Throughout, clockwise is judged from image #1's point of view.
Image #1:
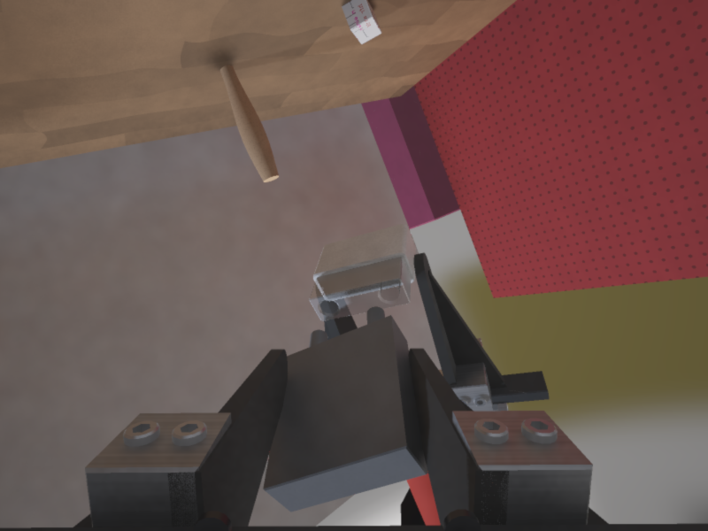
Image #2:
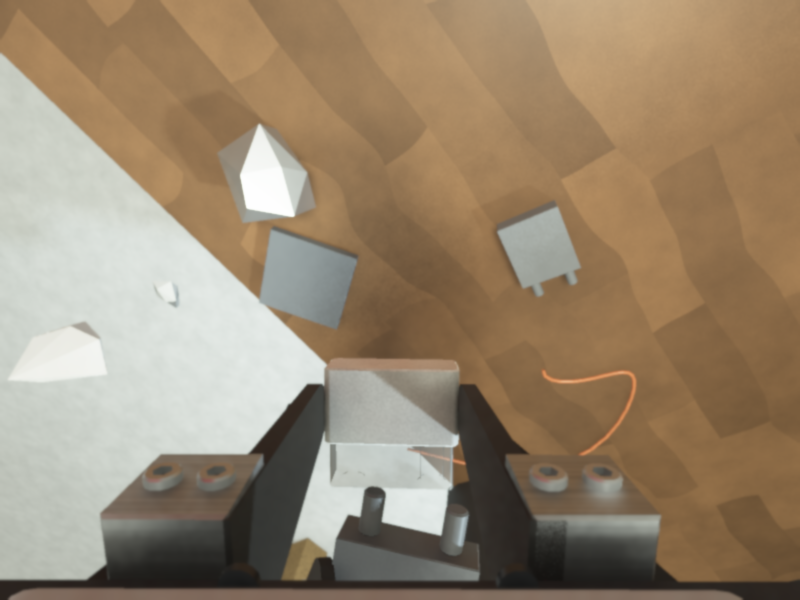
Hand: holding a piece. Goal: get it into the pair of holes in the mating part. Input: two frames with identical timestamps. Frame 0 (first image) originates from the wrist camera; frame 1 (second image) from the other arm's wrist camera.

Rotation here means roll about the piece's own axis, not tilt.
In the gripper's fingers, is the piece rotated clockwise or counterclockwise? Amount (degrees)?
Counterclockwise, 27°
